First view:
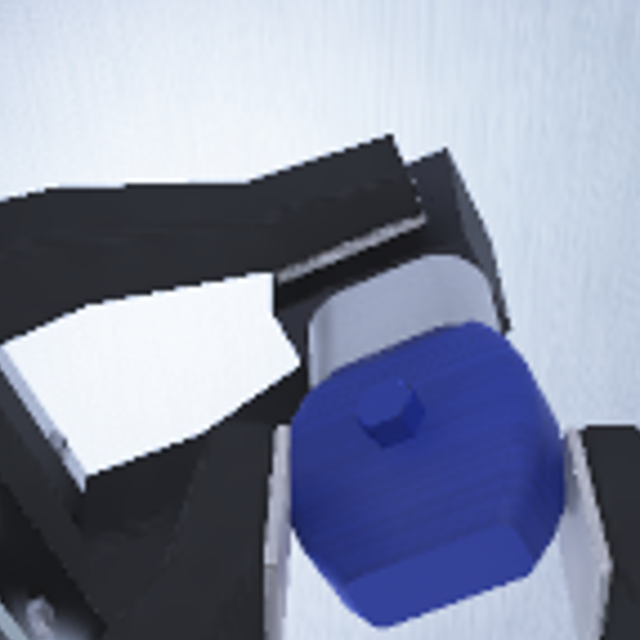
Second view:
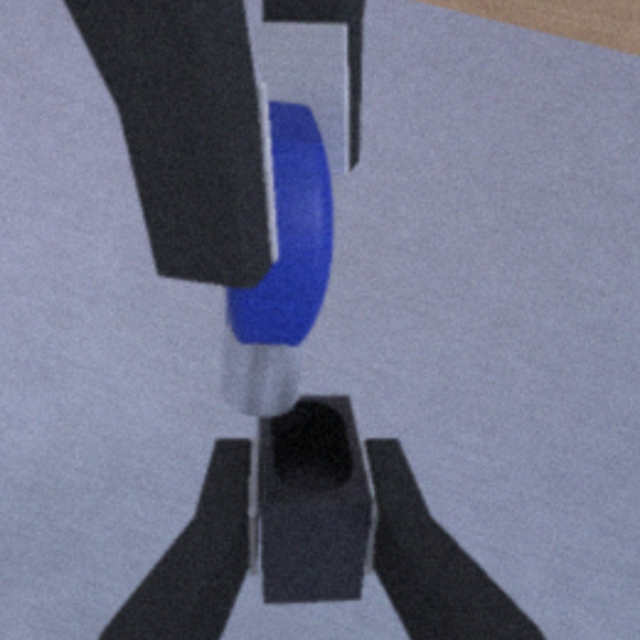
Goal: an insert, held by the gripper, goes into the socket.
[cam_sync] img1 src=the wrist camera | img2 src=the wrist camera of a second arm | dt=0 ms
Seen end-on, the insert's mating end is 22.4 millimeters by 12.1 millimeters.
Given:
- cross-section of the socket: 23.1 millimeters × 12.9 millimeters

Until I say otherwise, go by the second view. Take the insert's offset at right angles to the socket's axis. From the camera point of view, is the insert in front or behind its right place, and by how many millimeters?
Behind, 3.2 mm

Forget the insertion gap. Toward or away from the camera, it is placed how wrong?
Too far away from the camera

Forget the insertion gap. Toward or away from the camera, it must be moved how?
Toward the camera

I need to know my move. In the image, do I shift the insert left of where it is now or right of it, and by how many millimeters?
Right of it, 8.9 mm

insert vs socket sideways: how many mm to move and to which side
8.9 mm, right

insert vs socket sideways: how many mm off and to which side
8.9 mm, left

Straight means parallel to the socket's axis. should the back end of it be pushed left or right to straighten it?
left

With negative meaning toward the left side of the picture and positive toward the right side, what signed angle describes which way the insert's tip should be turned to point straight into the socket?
+5°

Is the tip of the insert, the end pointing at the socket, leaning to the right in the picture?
No

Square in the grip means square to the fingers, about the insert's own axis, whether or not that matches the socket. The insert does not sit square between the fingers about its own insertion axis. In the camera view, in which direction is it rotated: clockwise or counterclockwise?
Counterclockwise
